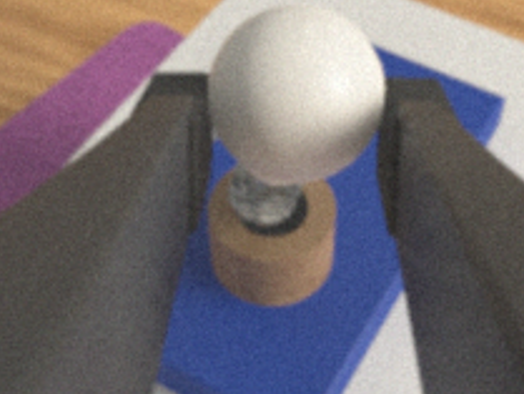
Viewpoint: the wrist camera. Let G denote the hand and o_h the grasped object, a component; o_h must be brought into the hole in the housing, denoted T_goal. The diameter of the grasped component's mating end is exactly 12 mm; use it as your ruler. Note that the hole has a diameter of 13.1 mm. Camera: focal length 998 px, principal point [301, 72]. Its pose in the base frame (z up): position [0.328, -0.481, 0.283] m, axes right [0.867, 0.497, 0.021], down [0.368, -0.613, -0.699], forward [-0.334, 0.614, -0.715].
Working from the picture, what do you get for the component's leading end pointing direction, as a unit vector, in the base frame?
[-0.18, -0.09, -0.98]
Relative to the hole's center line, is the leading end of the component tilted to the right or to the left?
left
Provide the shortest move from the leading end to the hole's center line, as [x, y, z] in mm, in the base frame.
[1.8, 0.7, 0.0]
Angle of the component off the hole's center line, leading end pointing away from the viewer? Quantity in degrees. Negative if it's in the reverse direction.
1
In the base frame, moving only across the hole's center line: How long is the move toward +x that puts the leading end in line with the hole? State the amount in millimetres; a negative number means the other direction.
1.8
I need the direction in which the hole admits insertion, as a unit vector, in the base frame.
[0.00, 0.00, -1.00]
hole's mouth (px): [272, 206]
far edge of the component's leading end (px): [261, 171]
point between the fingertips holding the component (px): [295, 126]
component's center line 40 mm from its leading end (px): [313, 38]
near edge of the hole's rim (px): [272, 237]
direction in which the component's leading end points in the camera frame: [-0.22, 0.67, 0.71]
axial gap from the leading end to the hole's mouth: 2.2 mm
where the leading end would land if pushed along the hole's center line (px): [261, 205]
